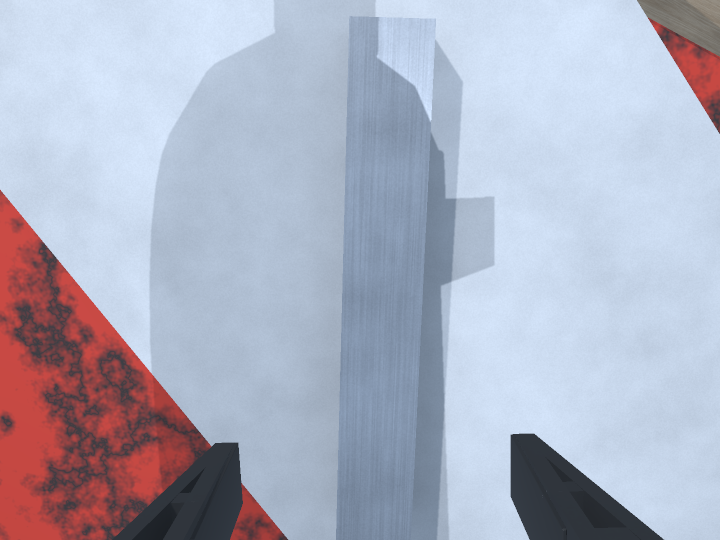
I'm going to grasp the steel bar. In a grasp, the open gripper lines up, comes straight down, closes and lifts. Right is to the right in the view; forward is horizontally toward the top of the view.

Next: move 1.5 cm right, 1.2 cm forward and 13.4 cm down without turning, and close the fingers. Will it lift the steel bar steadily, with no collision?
No

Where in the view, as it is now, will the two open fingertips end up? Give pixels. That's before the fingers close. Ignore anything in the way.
[334, 299] and [474, 295]
